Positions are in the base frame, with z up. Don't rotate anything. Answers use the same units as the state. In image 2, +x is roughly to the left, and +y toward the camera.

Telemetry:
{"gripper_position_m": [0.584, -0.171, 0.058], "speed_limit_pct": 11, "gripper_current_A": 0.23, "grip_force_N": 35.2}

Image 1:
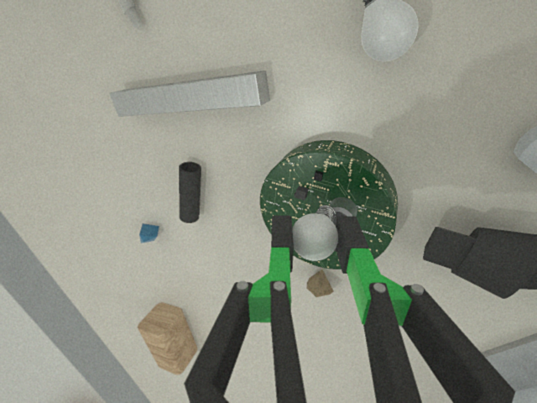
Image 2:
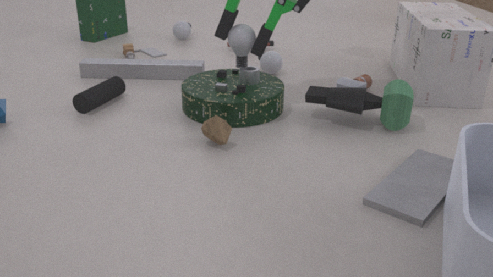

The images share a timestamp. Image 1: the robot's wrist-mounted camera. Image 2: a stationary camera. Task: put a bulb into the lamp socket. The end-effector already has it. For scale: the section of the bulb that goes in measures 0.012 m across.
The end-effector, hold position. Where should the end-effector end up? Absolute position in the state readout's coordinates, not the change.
[0.584, -0.171, 0.058]

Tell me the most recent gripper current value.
0.23 A
